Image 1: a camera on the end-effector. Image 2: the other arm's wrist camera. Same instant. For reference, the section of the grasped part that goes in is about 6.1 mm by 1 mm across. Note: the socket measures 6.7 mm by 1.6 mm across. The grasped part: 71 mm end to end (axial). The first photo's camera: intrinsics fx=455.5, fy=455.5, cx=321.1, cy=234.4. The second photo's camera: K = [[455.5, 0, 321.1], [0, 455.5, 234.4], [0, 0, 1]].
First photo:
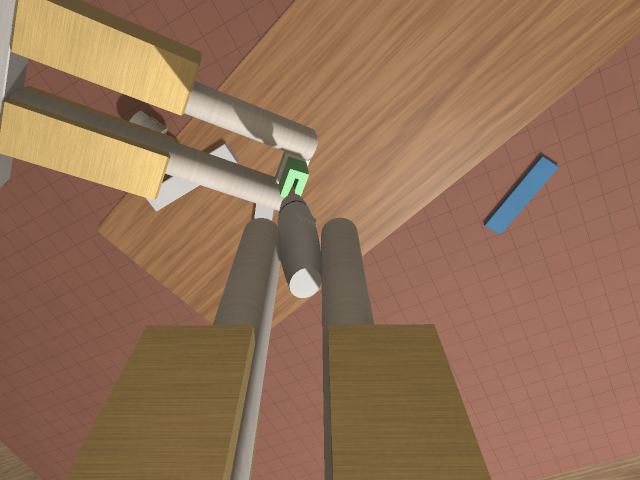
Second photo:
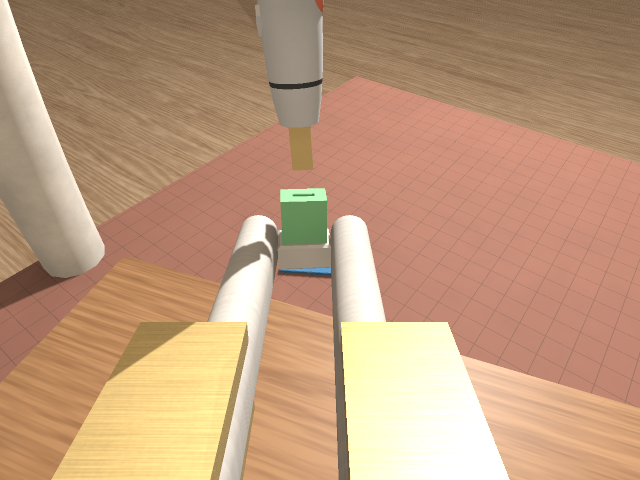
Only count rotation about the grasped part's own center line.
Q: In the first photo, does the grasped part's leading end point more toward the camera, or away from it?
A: away
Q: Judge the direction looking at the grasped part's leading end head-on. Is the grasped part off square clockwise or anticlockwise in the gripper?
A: anticlockwise
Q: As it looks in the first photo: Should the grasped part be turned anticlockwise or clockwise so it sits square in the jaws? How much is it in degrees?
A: anticlockwise, 26°
